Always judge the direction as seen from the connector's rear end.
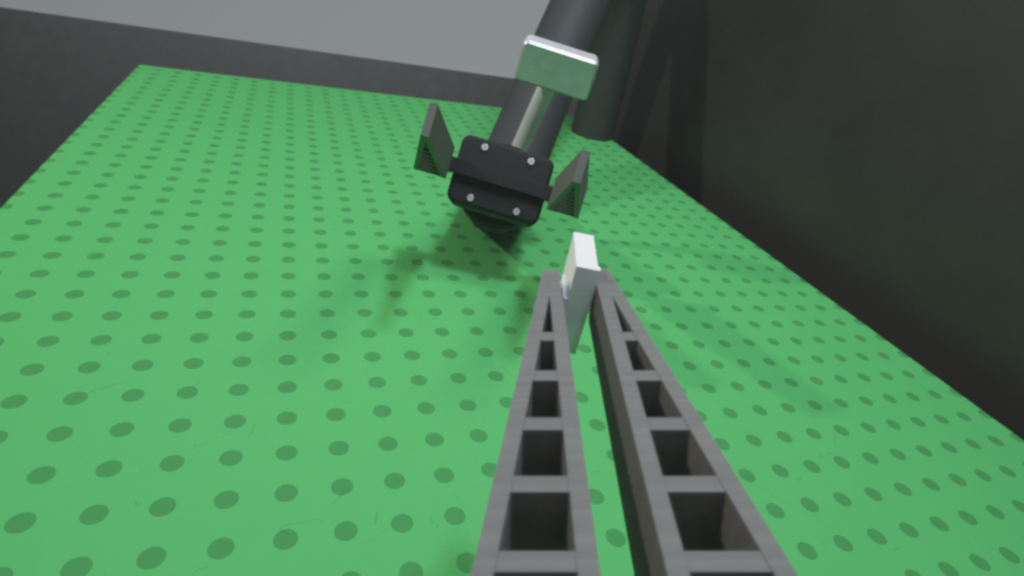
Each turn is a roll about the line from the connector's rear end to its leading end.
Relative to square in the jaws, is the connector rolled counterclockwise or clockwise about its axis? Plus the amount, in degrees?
clockwise, 11 degrees
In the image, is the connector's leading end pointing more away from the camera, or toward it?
away
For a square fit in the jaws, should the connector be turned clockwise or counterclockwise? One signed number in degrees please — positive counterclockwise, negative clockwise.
11
